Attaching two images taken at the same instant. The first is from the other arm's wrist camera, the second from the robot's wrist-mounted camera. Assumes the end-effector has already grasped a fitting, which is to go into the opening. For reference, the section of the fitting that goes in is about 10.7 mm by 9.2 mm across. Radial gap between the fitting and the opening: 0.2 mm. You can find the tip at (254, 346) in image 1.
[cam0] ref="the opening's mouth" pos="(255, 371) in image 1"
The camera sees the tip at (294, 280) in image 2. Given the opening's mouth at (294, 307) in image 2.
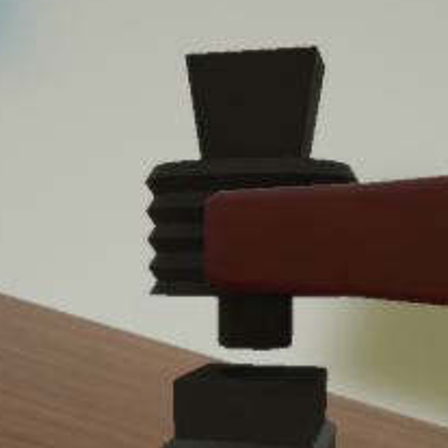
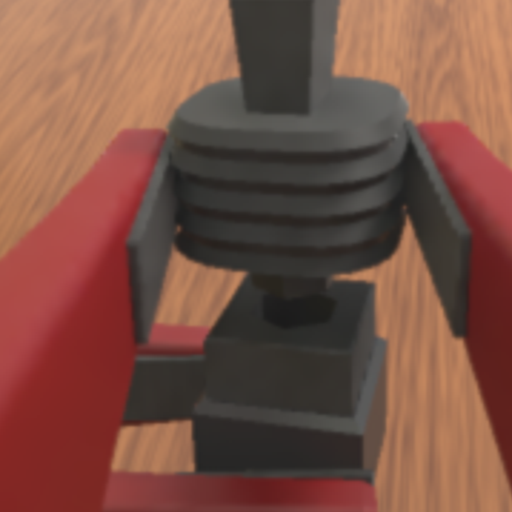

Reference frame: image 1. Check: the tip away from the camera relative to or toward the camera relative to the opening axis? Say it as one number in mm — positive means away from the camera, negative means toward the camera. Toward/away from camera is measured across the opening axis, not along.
0.0
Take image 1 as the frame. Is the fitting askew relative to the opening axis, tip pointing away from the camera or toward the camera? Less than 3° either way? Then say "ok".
ok
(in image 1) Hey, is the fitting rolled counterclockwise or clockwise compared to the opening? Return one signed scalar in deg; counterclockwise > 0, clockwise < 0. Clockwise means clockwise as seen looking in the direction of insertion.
0
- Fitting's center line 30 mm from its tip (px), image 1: (256, 106)
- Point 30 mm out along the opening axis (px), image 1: (257, 137)
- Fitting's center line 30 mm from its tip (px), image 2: (289, 32)
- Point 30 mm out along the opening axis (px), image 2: (289, 64)
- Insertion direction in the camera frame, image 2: [0.03, 0.95, 0.32]
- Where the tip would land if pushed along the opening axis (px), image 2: (294, 307)
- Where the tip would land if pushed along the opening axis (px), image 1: (254, 371)
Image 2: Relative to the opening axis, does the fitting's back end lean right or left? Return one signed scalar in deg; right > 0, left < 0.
0
